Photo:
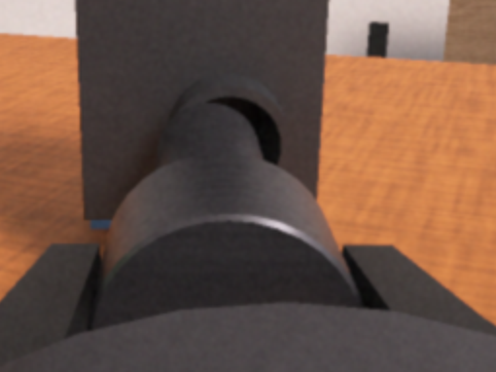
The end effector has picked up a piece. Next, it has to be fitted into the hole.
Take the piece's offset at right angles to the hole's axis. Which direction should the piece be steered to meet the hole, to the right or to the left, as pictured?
It should be steered to the right.

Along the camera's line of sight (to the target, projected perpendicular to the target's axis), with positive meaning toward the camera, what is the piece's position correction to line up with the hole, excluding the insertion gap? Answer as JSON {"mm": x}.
{"mm": -2.6}

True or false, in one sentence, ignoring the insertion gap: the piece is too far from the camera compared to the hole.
False, it is not too far from the camera.

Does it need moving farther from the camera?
Yes.
